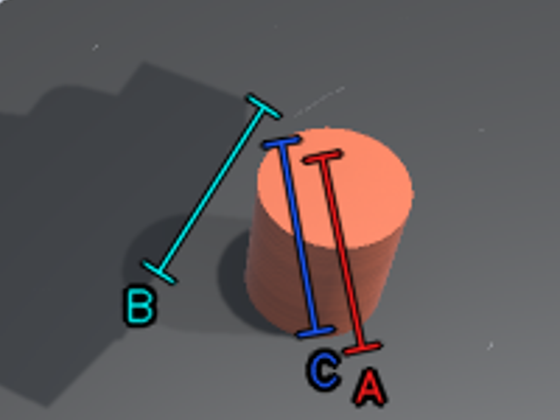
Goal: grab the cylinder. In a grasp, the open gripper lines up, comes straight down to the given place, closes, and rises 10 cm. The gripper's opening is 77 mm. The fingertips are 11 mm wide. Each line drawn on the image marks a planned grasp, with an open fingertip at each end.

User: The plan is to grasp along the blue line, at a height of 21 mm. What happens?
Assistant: It's held firmly, and lifts cleanly.
